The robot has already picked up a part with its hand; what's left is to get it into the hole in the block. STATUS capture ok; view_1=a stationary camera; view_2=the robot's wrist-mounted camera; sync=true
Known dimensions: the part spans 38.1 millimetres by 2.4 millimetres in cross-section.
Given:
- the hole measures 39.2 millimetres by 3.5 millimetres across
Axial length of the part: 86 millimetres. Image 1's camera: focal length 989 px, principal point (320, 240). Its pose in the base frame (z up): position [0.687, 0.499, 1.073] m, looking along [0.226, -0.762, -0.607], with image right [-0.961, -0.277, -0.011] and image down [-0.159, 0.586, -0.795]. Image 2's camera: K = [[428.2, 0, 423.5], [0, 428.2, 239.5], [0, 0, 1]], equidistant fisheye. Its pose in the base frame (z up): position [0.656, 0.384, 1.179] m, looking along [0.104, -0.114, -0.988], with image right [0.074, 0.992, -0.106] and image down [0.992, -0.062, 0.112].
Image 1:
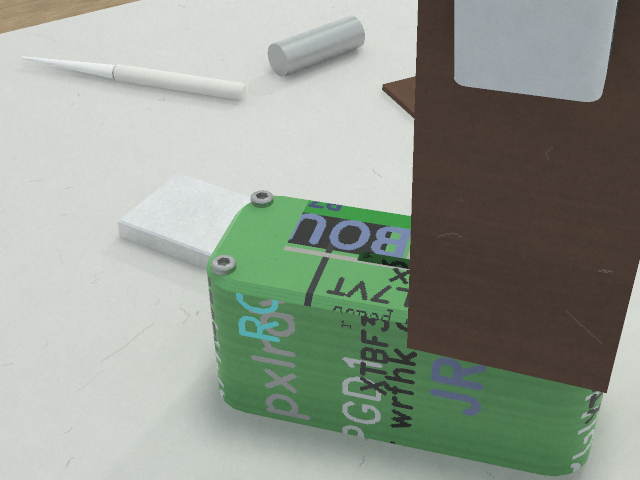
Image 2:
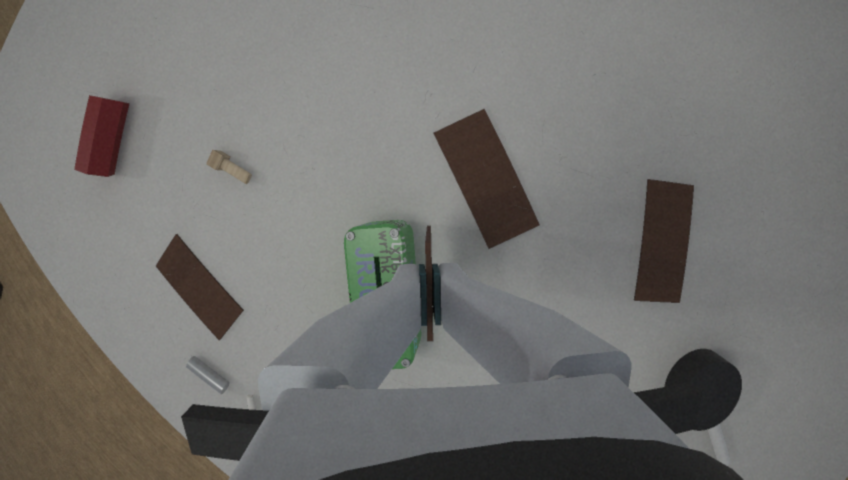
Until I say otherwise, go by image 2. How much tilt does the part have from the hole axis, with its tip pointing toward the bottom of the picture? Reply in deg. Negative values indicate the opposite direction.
0

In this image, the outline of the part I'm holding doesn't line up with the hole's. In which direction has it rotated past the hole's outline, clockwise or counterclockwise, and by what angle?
Clockwise, 3°.

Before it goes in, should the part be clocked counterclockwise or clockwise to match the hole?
counterclockwise

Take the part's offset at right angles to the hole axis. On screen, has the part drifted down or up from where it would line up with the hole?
Up

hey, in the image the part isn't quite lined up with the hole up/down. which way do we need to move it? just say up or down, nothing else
down

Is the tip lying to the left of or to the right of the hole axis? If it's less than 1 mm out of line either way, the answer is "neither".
Right

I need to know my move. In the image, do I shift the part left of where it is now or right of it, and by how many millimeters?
Left of it, 30.7 mm
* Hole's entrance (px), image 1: (444, 270)
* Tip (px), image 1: (505, 366)
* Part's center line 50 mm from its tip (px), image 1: (533, 158)
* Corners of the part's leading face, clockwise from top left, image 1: (410, 339), (608, 384), (606, 394), (406, 348)
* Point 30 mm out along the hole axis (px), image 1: (453, 156)
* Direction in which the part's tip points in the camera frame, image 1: [0.04, 0.74, 0.67]
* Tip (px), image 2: (429, 258)
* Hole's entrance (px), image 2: (379, 288)
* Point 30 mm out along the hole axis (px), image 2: (367, 301)
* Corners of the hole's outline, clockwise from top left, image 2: (373, 256), (379, 256), (385, 319), (379, 320)
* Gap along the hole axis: 5.2 mm
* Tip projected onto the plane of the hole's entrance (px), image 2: (430, 257)
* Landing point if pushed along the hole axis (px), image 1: (502, 385)
